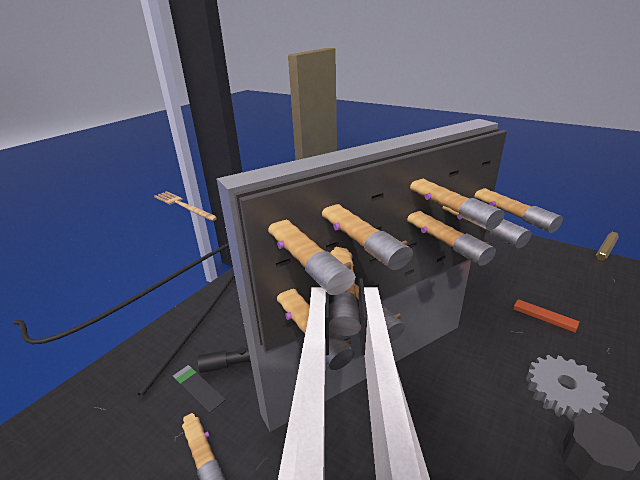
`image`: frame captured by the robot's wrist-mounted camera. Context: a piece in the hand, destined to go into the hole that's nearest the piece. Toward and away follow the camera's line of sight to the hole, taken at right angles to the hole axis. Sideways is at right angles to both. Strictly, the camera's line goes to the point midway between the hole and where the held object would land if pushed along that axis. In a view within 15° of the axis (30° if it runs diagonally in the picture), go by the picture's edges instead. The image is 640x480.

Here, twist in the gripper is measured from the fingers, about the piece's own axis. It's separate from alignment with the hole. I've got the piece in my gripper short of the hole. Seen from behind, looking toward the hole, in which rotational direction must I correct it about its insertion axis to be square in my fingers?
Counter-clockwise
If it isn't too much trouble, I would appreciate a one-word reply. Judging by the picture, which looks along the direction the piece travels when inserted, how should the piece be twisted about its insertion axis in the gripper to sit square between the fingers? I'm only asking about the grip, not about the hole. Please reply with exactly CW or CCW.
CCW
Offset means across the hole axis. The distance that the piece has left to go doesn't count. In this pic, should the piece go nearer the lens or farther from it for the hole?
Nearer
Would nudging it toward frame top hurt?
Yes
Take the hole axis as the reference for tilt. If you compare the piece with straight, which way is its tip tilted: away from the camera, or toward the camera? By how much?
Away from the camera, 23 degrees
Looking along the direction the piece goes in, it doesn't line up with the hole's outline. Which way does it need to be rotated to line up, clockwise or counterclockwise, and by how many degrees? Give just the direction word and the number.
counterclockwise 15
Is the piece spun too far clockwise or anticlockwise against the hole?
clockwise
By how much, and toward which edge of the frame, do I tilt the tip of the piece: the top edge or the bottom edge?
23° toward the bottom edge
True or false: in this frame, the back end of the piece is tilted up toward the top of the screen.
False
